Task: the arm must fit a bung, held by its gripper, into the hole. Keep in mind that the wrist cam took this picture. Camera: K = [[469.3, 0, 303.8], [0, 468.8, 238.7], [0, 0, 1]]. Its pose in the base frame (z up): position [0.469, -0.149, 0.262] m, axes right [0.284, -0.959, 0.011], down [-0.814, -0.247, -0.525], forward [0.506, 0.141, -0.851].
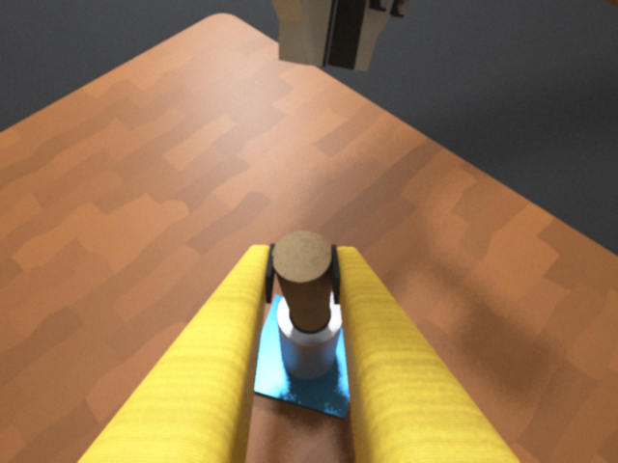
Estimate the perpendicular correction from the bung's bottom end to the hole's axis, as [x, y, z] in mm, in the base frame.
[3.5, 1.0, 0.0]

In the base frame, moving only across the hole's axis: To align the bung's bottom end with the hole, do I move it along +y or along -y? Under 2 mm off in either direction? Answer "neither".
neither

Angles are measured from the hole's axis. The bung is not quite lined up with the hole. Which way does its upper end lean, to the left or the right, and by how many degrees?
To the left, 5°

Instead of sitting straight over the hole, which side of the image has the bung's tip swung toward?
Right

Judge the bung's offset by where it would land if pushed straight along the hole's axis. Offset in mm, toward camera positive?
3.6 mm

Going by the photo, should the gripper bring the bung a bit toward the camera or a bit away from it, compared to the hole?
A bit away from the camera, 3.6 mm.

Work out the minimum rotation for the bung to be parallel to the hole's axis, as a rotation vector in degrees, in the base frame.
[5, 0, 0]

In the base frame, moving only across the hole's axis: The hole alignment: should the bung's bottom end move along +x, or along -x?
+x

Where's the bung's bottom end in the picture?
x=310, y=312

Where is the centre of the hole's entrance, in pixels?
x=310, y=313

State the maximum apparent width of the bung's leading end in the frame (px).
38

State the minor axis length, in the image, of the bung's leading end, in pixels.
35

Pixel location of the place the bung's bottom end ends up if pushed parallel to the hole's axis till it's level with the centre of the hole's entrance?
x=309, y=322

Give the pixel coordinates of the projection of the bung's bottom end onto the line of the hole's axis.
x=310, y=303
